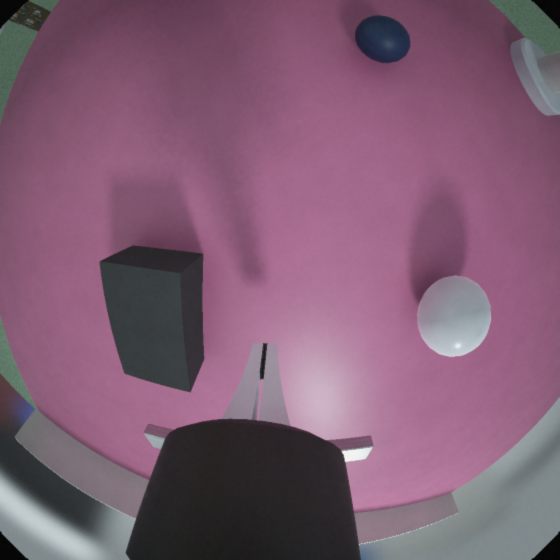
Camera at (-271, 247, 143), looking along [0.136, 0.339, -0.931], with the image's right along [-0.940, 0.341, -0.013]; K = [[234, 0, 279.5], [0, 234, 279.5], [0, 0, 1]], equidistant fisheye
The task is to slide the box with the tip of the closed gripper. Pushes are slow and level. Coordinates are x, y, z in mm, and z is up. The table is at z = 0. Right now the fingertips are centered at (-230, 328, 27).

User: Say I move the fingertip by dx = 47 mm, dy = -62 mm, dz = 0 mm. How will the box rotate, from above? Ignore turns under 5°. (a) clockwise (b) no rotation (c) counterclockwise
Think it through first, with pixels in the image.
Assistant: The push goes from (265, 346) to (156, 283).
In the image, it goes mostly left.
The center of mass is at (157, 319). Projected to the push's height, it's at (152, 325).
The push's line passes above the center of mass.
Pushing left, above the center of mass, turns it counterclockwise.
Answer: c
